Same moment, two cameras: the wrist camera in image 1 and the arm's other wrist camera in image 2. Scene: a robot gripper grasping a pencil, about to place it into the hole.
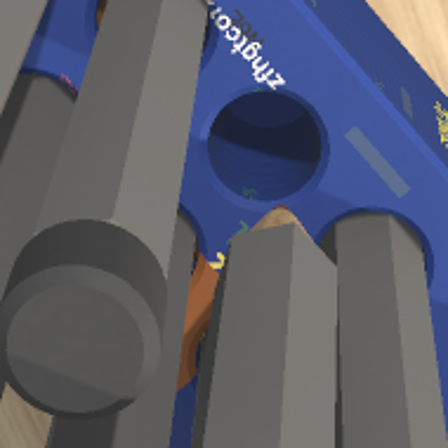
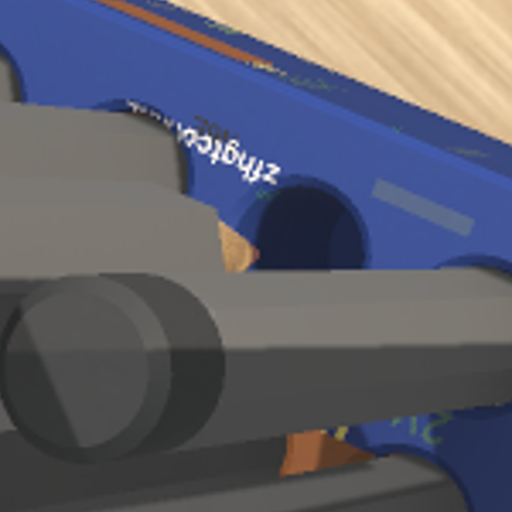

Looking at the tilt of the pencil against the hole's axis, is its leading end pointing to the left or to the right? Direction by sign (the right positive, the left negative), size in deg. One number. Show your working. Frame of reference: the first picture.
Leading end at (281, 209)
30 mm back along its center line: (271, 332)
If it were straight, that would be at (277, 332)
The difference has a component of 6.6 px to the left
At about 12.25 px/mm, that's 6.6 / 12.25 = 0.5 mm
Its rear end leans asin(0.5 / 30) = 1° that way, so its leading end points to the right
=> +1
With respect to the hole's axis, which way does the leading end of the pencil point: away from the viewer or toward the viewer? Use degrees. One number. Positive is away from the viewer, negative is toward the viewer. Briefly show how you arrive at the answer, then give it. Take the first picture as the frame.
If it were straight, the pencil would be seen about 19° from end-on
It's seen about 19° from end-on
Its rear end leans 19 - 19 = 0°
=> 0
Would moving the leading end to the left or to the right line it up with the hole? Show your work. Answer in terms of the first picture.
Leading end at (281, 209), hole at (264, 149)
Gap along the axis ≈ 15.3 mm
Pushed straight in, it lands at (282, 157)
Its miss has a component of 19.0 px to the right
Scale that way ≈ 10.03 px/mm
Offset = 19.0 / 10.03 = 1.9 mm
=> left
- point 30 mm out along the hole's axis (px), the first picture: (258, 256)
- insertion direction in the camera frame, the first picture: [0.00, -0.47, 0.88]
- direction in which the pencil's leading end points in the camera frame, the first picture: [0.02, -0.47, 0.88]
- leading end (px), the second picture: (252, 254)
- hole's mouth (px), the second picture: (293, 254)
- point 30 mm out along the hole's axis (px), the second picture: (156, 255)
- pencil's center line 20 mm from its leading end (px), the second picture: (151, 256)
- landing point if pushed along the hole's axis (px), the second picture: (317, 254)
